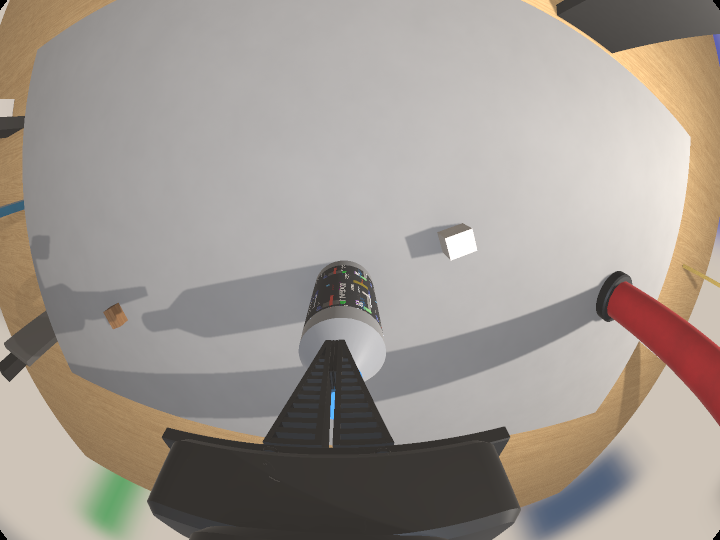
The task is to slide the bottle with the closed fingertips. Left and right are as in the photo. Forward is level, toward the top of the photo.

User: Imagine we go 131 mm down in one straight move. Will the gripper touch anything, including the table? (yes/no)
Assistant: yes
